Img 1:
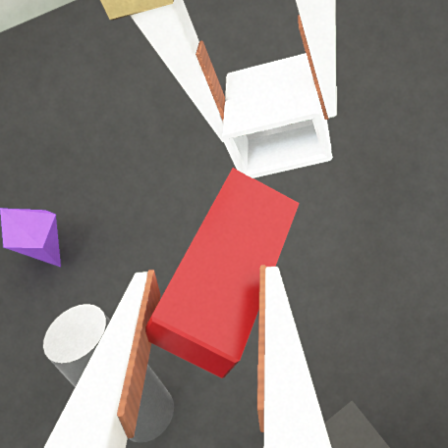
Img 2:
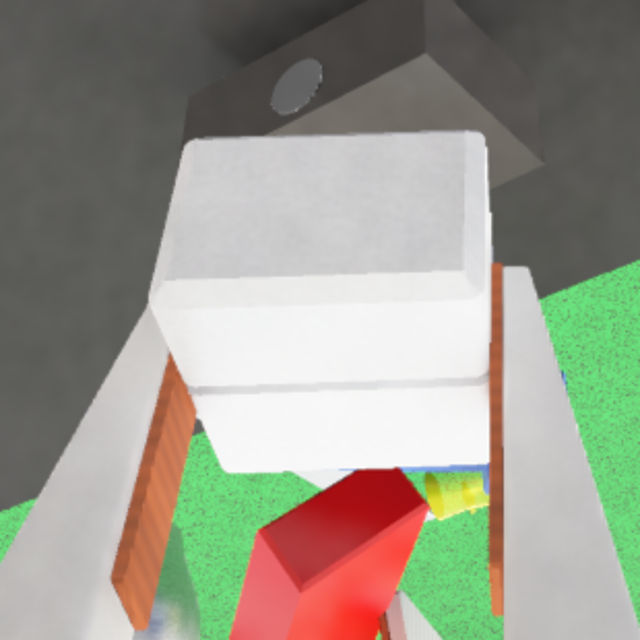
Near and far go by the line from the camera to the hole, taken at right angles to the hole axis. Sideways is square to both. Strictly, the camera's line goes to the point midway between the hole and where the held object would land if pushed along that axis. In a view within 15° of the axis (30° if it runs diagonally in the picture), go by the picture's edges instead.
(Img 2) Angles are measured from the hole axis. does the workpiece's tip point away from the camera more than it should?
yes

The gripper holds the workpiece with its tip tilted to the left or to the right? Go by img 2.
The tip is tilted to the right.

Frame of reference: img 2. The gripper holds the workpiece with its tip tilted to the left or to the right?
The tip is tilted to the right.

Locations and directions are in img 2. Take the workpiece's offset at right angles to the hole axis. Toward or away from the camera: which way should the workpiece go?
Away from the camera

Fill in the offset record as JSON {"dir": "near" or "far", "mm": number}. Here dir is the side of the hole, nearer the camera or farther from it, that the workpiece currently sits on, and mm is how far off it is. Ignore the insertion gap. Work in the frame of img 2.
{"dir": "near", "mm": 3}

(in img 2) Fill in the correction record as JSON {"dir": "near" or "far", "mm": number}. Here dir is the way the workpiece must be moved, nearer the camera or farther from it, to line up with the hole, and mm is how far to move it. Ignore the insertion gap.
{"dir": "far", "mm": 3}

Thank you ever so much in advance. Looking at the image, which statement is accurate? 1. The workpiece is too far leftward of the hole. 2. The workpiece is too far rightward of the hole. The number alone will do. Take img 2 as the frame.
1

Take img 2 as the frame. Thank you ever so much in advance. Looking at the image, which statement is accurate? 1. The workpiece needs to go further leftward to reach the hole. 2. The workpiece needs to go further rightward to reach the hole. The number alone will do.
2
